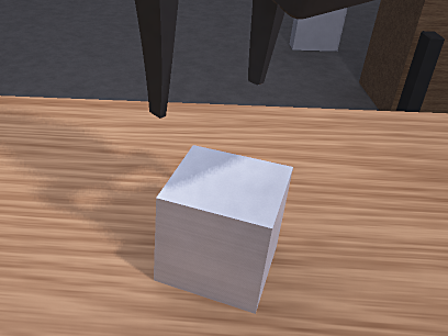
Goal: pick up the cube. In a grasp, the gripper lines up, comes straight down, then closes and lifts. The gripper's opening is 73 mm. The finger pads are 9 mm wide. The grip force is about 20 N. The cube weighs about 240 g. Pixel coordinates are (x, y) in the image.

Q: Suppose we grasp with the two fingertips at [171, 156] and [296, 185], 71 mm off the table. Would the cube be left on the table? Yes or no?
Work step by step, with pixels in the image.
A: Way in: clear.
Between the pads: nothing. They close 7 mm short of it.
Answer: Yes
